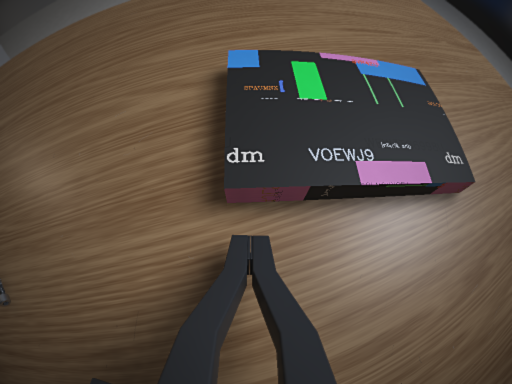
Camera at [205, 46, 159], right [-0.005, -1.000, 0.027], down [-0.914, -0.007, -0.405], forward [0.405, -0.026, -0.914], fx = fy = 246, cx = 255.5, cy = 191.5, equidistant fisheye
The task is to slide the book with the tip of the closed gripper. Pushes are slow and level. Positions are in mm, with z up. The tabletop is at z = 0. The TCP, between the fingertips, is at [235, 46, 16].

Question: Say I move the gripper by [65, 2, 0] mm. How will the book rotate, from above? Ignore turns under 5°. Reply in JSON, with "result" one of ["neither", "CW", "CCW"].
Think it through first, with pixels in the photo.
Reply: The push goes from [250, 243] to [247, 150].
In the photo, it goes mostly up.
The center of mass is at [354, 114].
The push's line passes left of the center of mass.
Pushing up, left of the center of mass, turns it clockwise.
Answer: {"result": "CW"}

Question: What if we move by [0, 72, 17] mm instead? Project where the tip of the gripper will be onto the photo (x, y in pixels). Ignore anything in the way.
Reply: [124, 232]

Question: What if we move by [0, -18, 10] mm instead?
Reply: [283, 239]

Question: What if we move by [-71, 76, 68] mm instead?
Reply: [48, 372]
